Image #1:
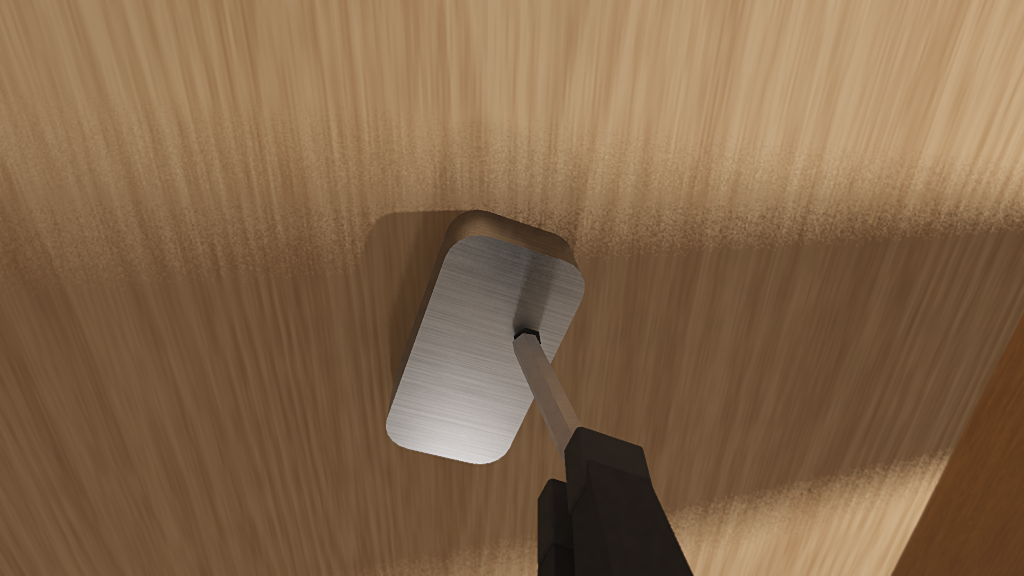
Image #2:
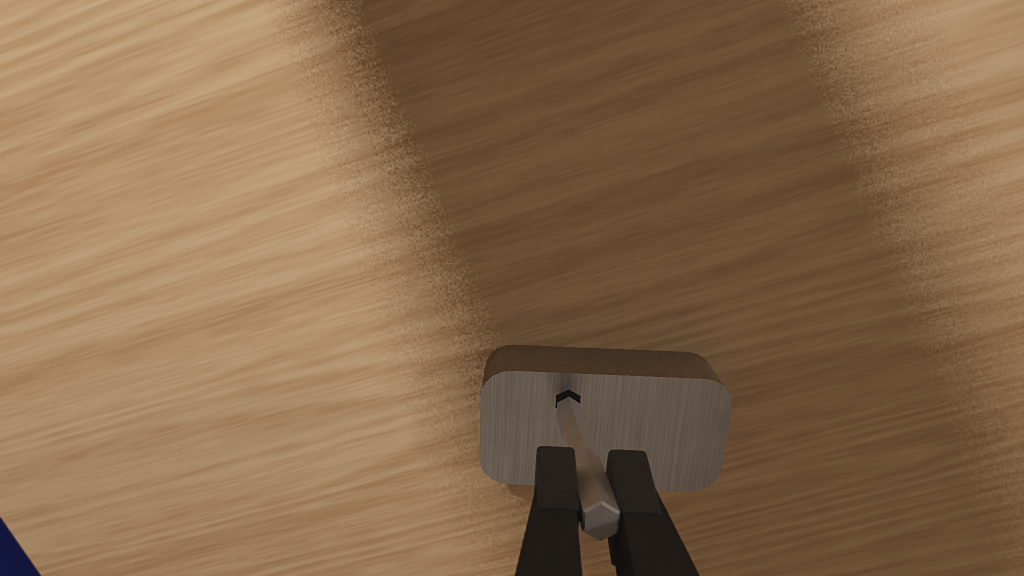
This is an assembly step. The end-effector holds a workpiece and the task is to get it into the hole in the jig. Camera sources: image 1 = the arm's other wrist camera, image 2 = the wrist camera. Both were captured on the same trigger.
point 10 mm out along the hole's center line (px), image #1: (530, 357)
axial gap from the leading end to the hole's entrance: 2.3 mm

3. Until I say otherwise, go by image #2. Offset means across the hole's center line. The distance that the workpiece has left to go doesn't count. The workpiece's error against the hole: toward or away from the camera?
Away

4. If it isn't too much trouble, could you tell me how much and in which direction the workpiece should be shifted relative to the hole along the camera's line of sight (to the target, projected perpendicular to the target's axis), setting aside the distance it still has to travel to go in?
1.3 mm toward the camera
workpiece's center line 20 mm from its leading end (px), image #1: (543, 383)
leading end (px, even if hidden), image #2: (568, 409)
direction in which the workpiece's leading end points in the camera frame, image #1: [-0.27, -0.52, 0.81]
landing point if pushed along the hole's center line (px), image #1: (523, 338)

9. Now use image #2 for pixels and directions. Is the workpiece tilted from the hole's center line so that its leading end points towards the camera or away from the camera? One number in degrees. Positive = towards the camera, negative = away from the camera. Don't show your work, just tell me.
-12

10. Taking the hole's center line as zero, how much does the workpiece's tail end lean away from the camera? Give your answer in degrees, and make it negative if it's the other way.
-12
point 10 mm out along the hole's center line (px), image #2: (570, 417)
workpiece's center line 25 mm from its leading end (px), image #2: (575, 435)
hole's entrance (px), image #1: (527, 340)
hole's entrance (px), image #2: (568, 402)

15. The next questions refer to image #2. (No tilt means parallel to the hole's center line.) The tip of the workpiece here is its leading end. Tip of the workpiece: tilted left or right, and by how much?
Left by 3°

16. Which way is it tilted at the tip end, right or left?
left
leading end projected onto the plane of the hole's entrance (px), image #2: (567, 405)
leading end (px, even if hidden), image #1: (524, 342)

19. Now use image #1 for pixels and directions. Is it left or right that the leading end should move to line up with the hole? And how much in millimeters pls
1.2 mm right
